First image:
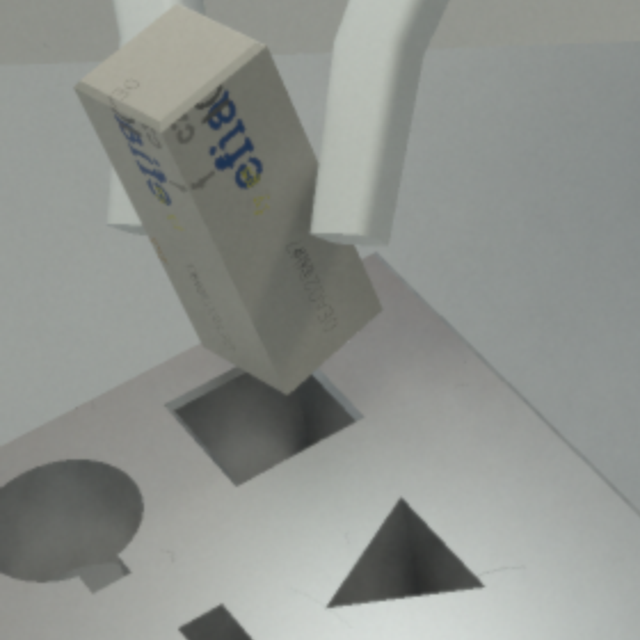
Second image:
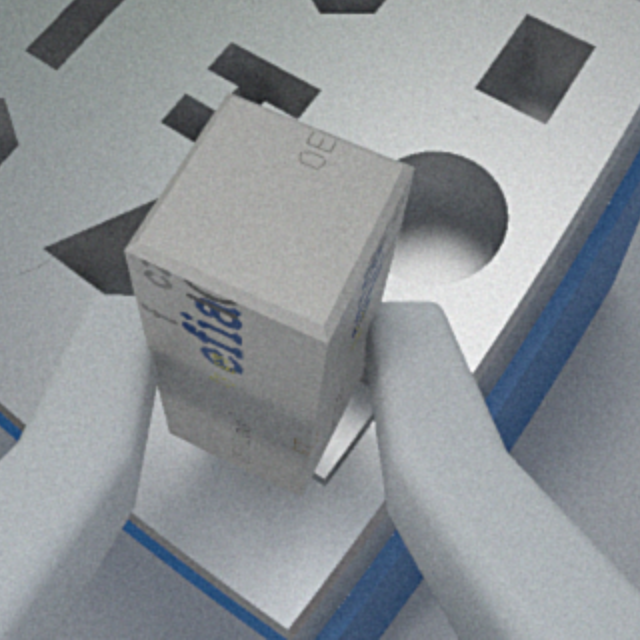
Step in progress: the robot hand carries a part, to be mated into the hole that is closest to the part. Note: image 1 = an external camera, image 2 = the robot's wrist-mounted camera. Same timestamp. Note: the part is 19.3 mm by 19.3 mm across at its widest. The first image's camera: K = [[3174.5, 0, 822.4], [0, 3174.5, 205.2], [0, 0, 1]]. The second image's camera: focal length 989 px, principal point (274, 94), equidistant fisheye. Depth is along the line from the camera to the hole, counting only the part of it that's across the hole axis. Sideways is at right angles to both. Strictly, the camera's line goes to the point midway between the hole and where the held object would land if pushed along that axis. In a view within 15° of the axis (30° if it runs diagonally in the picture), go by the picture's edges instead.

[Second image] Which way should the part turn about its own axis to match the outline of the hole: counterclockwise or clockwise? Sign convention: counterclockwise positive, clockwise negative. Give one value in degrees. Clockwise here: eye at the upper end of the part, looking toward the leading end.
-11
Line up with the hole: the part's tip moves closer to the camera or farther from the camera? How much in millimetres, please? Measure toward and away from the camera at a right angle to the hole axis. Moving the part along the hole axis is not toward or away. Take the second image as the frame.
Farther, 3.8 mm
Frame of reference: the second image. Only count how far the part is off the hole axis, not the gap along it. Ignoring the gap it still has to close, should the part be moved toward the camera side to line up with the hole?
No
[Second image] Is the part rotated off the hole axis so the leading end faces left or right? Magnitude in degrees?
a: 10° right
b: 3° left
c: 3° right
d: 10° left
d
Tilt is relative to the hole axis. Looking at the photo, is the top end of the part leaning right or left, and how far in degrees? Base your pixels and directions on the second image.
Right, 10°
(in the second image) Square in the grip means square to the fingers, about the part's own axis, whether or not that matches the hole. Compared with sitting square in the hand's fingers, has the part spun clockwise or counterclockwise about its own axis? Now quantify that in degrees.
Clockwise, 25°
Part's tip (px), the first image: (294, 332)
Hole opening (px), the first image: (263, 411)
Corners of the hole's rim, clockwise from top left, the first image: (172, 405), (287, 344), (355, 416), (238, 480)
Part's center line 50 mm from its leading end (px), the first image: (174, 77)
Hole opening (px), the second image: (308, 386)
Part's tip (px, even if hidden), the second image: (267, 406)
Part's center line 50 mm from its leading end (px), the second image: (273, 219)
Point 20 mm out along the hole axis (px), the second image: (291, 342)
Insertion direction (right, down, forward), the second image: [0.14, 0.55, 0.82]
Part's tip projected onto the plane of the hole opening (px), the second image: (279, 427)
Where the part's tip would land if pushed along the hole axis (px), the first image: (306, 387)
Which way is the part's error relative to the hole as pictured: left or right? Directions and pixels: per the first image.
Right
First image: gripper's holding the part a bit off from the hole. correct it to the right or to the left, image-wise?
to the left
